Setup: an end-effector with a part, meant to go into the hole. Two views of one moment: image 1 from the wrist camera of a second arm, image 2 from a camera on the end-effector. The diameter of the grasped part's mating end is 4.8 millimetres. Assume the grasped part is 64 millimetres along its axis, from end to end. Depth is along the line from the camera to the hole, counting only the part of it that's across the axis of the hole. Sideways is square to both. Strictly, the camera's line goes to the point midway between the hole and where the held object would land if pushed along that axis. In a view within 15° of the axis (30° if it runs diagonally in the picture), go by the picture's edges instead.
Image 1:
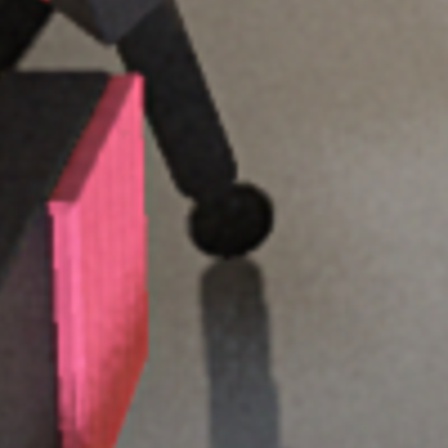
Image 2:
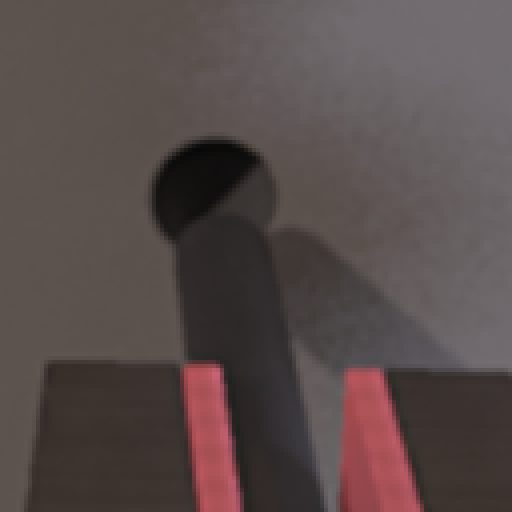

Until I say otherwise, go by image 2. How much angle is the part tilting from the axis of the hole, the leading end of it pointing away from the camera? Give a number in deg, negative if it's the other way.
0
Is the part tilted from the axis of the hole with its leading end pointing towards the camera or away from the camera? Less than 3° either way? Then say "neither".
neither
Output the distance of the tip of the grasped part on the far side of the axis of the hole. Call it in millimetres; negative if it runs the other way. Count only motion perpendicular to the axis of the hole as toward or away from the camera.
0
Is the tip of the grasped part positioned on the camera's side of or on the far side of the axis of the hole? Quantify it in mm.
0 mm
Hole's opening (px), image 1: (230, 219)
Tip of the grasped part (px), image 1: (206, 174)
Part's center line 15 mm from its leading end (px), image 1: (162, 66)
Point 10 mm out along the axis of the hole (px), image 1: (204, 154)
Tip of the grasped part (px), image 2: (222, 258)
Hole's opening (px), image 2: (214, 199)
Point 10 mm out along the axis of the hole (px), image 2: (225, 263)
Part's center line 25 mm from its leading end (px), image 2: (255, 453)
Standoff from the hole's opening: 8 mm
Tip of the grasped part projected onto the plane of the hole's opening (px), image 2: (214, 209)
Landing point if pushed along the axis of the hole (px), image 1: (226, 224)
